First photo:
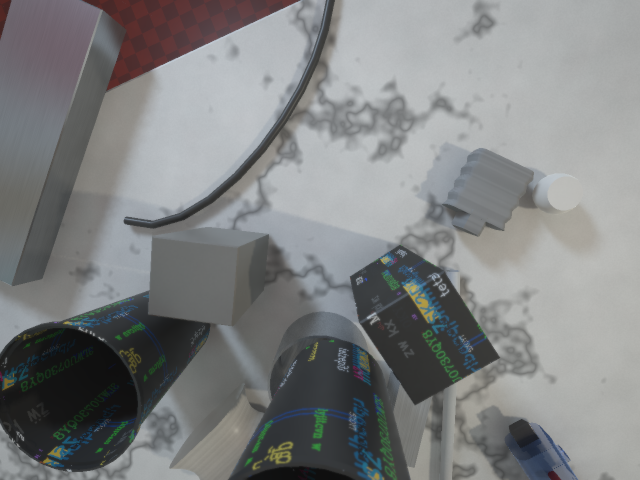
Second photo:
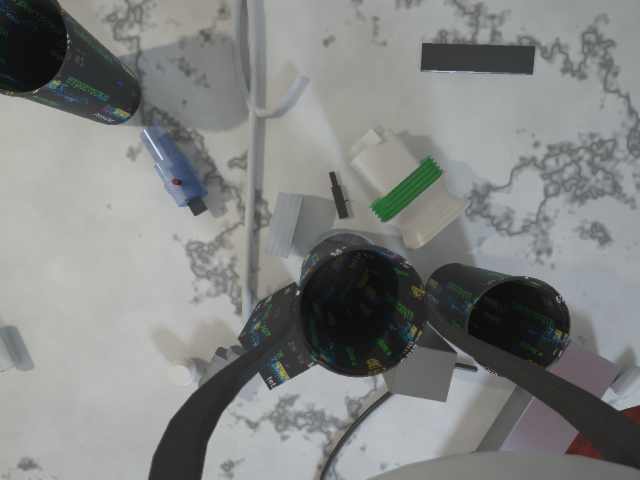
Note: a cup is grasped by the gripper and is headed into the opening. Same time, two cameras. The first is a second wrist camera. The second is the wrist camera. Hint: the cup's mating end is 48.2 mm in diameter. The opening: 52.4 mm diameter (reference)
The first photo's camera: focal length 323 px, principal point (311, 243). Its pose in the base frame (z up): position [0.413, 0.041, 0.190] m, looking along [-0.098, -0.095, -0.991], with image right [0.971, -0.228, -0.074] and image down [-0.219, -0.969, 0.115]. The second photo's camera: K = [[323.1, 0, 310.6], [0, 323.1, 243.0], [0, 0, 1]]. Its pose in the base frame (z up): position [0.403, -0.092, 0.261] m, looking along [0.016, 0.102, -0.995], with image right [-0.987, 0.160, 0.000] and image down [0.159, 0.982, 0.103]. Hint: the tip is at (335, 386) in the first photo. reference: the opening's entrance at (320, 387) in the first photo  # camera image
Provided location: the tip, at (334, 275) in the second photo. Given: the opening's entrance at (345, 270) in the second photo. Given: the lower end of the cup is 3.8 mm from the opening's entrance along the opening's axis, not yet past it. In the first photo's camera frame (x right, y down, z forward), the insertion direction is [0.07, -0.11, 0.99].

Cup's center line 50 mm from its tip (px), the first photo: (325, 468)
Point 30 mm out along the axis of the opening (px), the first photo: (317, 427)
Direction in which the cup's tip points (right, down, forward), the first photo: [0.14, -0.12, 0.98]
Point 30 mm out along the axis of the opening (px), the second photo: (350, 279)
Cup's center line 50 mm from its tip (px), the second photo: (348, 293)
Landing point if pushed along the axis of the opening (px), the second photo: (334, 274)
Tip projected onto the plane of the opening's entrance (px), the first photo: (335, 382)

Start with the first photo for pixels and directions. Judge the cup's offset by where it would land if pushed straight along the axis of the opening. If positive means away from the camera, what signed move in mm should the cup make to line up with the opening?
+3 mm

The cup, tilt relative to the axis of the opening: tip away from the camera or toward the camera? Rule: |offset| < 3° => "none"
none

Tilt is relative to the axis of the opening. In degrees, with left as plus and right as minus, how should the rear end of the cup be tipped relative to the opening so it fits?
-4°

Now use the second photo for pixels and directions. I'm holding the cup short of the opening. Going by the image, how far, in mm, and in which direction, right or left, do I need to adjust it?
8 mm, right

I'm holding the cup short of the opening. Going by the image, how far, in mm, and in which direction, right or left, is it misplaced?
8 mm, left
